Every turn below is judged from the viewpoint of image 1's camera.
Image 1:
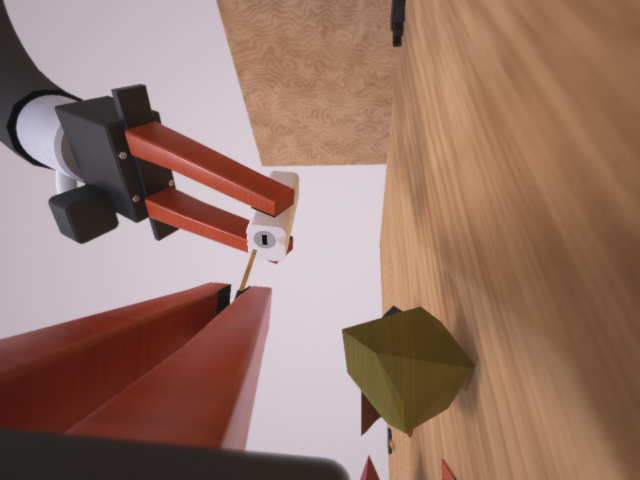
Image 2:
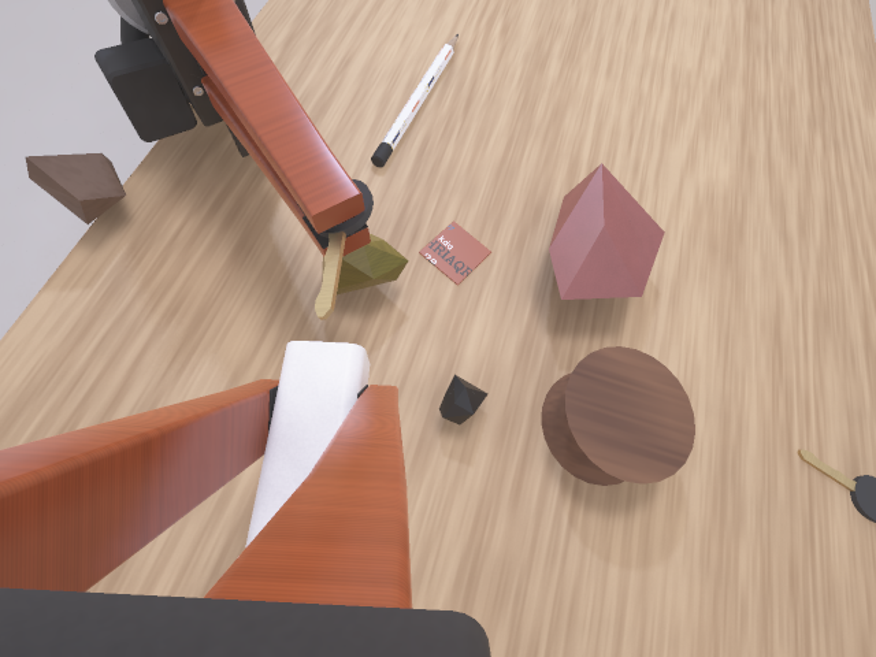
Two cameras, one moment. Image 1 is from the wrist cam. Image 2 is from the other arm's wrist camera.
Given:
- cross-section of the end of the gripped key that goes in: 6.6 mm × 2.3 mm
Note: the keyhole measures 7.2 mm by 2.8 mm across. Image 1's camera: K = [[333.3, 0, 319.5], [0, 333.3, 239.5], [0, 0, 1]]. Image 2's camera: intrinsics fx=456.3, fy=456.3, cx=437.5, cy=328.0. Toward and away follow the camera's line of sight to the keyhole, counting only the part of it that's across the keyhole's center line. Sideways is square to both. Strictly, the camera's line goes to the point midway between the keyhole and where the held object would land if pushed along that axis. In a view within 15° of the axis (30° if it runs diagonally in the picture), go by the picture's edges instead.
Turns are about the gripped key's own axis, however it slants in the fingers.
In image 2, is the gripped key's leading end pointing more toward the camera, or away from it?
toward
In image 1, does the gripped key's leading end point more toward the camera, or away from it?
away
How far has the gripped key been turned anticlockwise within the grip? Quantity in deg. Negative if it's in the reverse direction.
-18
